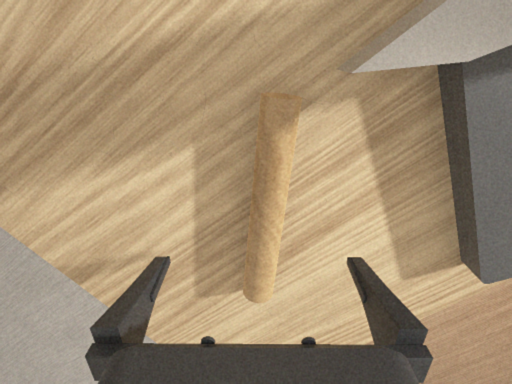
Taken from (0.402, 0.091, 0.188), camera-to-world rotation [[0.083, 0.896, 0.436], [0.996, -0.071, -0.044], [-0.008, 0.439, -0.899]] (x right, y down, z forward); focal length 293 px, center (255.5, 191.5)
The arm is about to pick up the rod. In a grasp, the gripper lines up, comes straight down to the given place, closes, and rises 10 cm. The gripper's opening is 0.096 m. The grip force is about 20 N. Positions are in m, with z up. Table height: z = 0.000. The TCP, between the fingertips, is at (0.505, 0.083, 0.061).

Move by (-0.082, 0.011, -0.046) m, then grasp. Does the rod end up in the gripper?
No

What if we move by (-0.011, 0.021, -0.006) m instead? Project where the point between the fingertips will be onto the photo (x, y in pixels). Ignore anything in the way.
(295, 233)

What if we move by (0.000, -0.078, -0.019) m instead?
(131, 247)

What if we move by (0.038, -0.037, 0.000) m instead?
(203, 312)

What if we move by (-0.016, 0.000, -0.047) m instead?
(256, 195)

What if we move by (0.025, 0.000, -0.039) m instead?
(261, 251)

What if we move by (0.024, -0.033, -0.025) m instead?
(210, 266)

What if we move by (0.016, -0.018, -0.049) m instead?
(234, 234)
